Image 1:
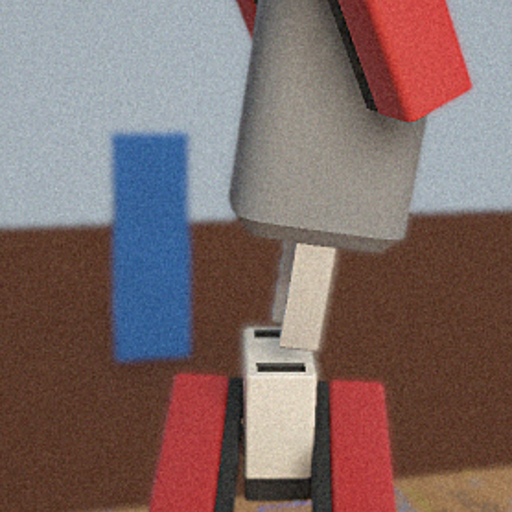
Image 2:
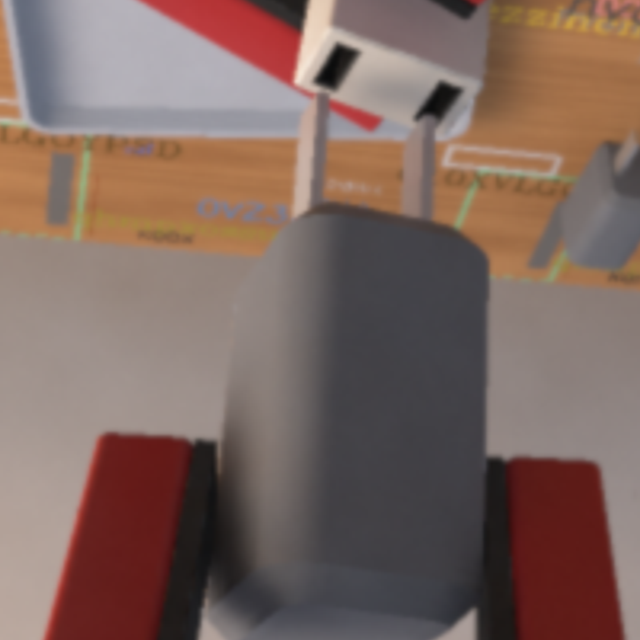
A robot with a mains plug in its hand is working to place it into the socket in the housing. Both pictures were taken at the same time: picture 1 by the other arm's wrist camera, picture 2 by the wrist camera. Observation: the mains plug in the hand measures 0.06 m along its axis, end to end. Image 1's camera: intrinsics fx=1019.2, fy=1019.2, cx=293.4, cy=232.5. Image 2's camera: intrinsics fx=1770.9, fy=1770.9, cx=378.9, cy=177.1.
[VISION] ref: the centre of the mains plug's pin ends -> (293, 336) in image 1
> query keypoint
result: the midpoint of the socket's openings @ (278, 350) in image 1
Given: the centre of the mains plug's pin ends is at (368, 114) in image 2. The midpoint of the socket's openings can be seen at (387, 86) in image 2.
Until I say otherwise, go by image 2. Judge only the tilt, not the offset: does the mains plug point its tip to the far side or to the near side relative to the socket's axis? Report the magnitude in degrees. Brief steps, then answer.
Tip at (368, 114)
50 mm back along its center line: (343, 542)
If it were straight, that would be at (311, 504)
The difference has a component of 40.6 px to the far side
At about 4.77 px/mm, that's 40.6 / 4.77 = 8.5 mm
Its tail end leans asin(8.5 / 50) = 10° that way, so its tip points to the near side
So: near side, 10°
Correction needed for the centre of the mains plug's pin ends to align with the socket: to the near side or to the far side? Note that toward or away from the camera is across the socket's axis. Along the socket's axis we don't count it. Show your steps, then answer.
Image 2: tip at (368, 114), socket at (387, 86)
Image 1: tip at (293, 336), socket at (278, 350)
Let g be the gap along the axis, d the offset away from image 2's camera, and s the offset to the right in image 2
s ≈ -1.7 mm
In image 2 it looks 3.5 mm out along the axis: 0.75 g + 0.66 d = 3.5
In image 1 it looks 2.3 mm across the axis (right is positive): 0.93 d - 0.37 s = 2.3
Solving: g = 3.1 mm, d = 1.8 mm
So: near side
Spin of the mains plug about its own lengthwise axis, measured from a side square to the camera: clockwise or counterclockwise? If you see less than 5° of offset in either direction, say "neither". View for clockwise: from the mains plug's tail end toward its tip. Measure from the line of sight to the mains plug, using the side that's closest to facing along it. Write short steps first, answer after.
Across its tip, its midline runs from (309, 101) to (426, 127)
Square to the camera, that would run from (306, 111) to (430, 118)
So it's rolled about 18° clockwise
So: clockwise
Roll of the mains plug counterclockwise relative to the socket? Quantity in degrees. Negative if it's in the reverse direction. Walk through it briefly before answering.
Across its tip, its midline runs from (309, 101) to (426, 127)
Matched to the socket, that would run from (310, 100) to (425, 128)
So it's rolled about 2° counterclockwise
So: 2
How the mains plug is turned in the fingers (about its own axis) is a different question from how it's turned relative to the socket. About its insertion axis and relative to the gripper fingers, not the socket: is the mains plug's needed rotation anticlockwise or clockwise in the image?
anticlockwise
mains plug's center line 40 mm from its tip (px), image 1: (334, 100)
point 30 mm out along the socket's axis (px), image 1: (284, 180)
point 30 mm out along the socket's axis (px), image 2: (357, 300)
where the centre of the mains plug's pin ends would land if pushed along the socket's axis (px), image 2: (371, 94)
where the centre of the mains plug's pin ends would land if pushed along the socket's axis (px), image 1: (292, 352)
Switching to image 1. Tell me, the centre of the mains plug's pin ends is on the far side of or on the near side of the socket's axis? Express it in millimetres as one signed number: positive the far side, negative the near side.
-0.9
